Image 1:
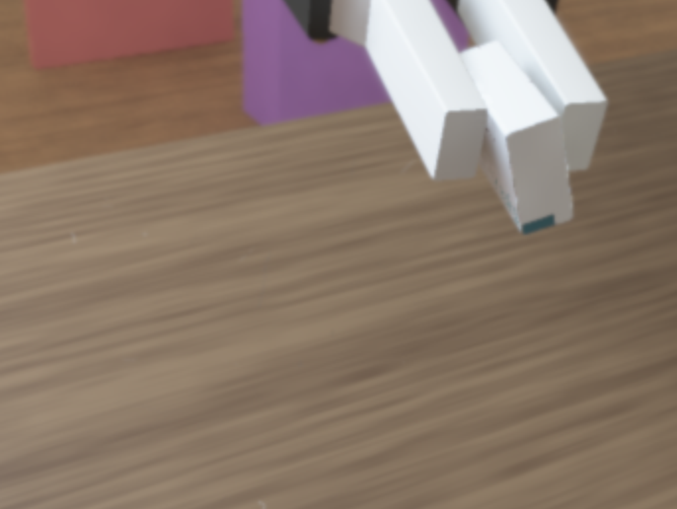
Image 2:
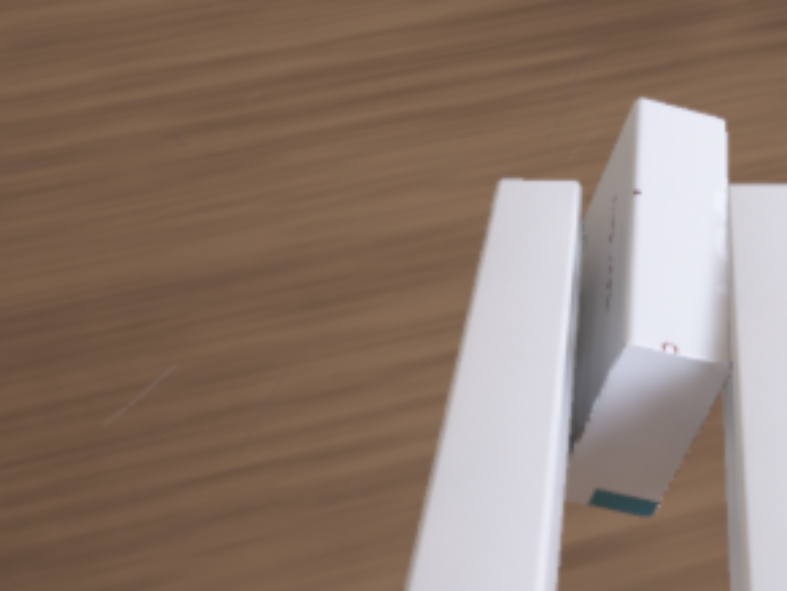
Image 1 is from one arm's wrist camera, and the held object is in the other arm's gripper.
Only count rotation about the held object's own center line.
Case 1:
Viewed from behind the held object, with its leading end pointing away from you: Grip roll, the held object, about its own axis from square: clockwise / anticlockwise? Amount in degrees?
Clockwise, 17°

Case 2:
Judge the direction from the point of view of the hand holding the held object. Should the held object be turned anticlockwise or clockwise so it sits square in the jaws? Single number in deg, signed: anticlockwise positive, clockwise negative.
17

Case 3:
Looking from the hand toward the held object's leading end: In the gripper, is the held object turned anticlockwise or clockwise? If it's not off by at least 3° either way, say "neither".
Clockwise

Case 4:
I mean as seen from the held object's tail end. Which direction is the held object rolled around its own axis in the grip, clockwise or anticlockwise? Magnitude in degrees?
Clockwise, 17°
